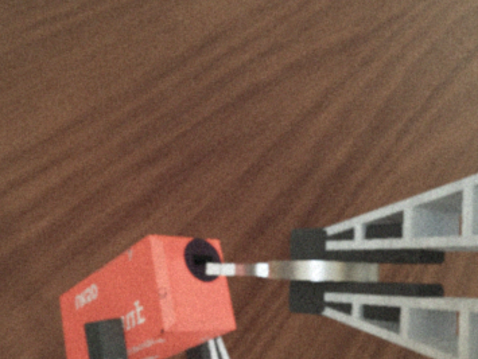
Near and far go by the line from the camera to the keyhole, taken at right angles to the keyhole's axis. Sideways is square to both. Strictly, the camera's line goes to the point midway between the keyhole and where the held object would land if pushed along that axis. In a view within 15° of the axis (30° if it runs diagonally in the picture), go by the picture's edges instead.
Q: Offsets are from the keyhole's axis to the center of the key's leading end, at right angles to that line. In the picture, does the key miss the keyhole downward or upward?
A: It misses downward in the picture.
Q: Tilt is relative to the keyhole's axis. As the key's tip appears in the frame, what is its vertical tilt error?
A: Tip tilted up
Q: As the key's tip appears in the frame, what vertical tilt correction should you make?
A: Tip tilted down
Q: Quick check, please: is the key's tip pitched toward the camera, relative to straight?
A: No
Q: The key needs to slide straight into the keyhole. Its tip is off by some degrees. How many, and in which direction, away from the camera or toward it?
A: 9 degrees, away from the camera.
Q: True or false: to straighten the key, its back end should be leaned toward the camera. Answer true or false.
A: false
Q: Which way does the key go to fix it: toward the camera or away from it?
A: Away from the camera, 2 mm.
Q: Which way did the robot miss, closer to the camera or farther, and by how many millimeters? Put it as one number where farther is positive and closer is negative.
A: -2 mm
